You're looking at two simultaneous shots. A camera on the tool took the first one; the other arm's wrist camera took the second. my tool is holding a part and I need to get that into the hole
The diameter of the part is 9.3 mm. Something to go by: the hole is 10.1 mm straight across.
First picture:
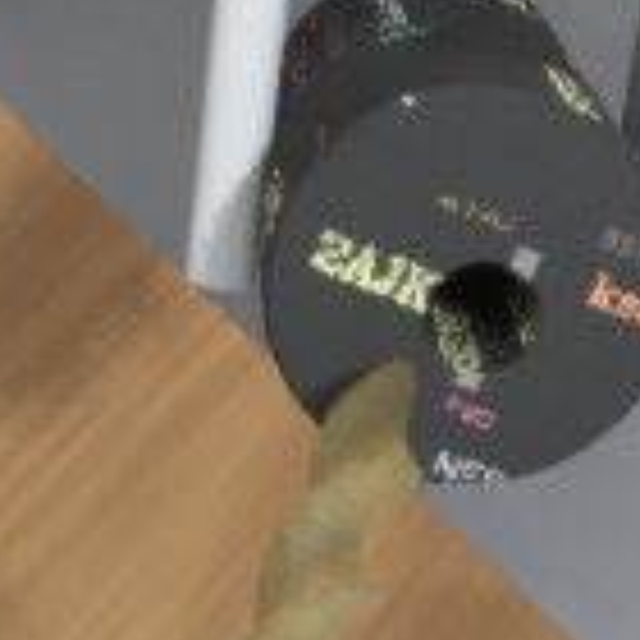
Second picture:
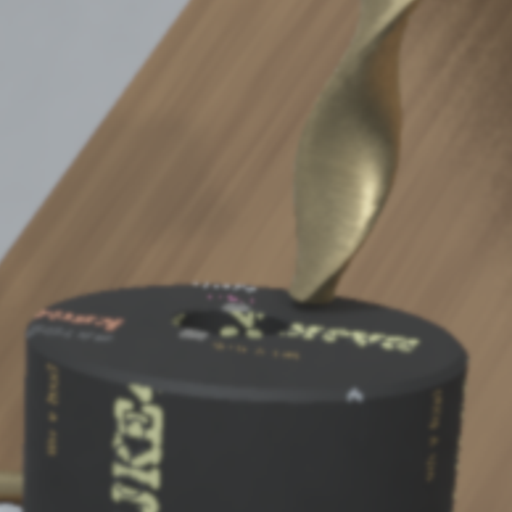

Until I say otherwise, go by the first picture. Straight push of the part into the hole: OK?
Not yet. Tilt the part's rear end 10 deg to the right and 3 deg further from the camera, pivoting on its leading end. Shift the part 10 mm to the right and 6 mm nearer to the camera. Then push it straight in.
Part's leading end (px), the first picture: [386, 407]
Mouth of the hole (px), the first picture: [481, 319]
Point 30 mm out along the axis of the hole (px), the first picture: [521, 455]
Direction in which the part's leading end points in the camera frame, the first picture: [0.21, -0.32, 0.92]
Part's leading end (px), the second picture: [312, 293]
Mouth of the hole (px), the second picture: [231, 320]
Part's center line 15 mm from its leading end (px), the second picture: [353, 134]
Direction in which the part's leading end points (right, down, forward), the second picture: [-0.23, 0.95, 0.21]
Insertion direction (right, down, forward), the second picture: [-0.05, 0.98, 0.20]
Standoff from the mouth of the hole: 1 mm
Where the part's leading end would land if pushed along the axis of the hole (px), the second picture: [311, 303]
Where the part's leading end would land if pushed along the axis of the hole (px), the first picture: [386, 403]
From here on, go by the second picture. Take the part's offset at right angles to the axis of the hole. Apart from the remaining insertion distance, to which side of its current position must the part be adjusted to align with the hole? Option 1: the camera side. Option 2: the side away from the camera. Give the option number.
1
